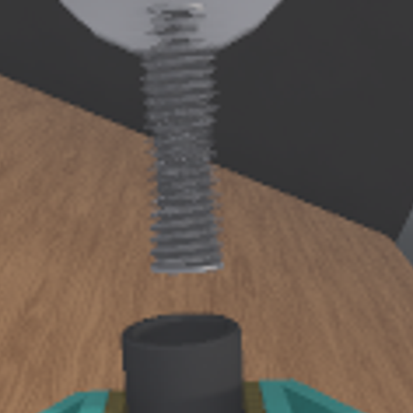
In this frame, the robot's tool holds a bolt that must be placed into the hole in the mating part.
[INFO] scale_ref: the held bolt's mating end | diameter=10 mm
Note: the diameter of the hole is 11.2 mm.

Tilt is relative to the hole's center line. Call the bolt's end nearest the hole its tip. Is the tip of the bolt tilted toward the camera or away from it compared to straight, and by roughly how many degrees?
Toward the camera, 7°
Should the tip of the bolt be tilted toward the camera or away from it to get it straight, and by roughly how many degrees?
Away from the camera, 7°
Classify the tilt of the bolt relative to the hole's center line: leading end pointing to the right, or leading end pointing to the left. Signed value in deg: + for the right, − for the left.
-1
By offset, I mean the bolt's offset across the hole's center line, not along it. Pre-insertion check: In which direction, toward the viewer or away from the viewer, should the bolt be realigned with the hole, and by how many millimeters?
Toward the viewer, 4 mm
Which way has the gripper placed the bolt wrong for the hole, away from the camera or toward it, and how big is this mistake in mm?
Away from the camera, 4 mm.
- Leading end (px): (187, 269)
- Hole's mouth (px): (180, 328)
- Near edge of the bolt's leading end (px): (188, 273)
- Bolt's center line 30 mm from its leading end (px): (176, 35)
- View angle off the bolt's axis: 84°
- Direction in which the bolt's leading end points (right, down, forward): [0.05, 1.00, 0.08]
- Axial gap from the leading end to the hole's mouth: 7 mm
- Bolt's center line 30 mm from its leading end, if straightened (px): (172, 33)
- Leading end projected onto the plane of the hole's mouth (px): (191, 318)
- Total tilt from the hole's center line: 7°
